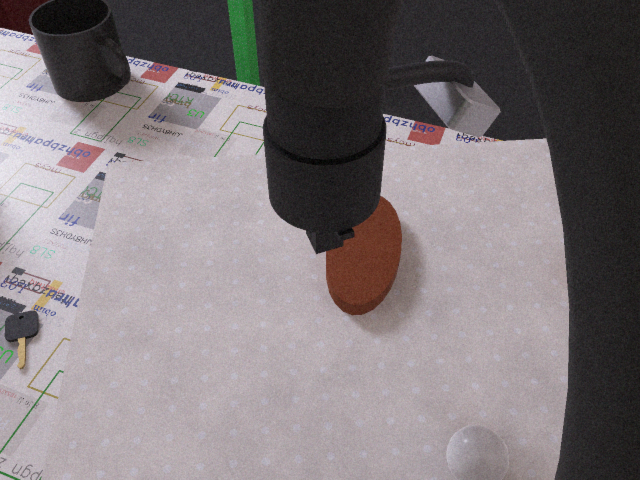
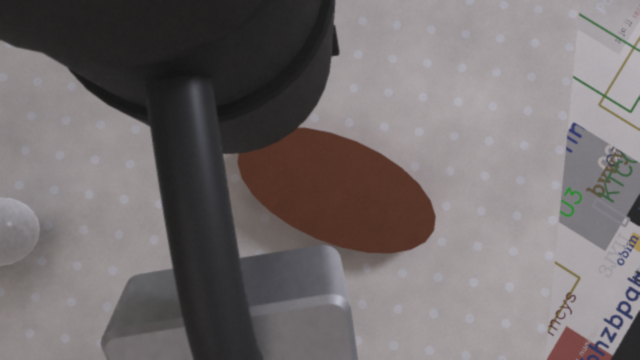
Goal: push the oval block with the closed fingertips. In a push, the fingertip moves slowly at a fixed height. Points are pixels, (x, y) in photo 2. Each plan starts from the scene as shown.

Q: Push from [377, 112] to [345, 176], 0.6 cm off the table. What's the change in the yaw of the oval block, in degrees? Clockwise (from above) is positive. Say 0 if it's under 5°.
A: 0

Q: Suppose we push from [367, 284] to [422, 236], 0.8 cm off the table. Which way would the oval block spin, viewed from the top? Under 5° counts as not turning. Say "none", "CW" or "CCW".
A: CCW

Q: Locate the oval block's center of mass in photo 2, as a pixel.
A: [335, 190]
